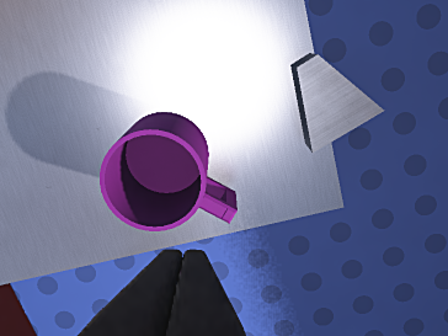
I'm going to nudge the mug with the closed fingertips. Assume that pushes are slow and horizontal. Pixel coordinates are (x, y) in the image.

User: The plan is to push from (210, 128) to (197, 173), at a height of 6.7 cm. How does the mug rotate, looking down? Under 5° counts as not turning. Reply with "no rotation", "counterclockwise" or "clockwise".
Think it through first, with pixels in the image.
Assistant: In the image, it goes mostly down.
The center of mass is at (167, 168). Projected to the push's height, it's at (162, 181).
The push's line passes right of the center of mass.
Pushing down, right of the center of mass, turns it clockwise.
Answer: clockwise
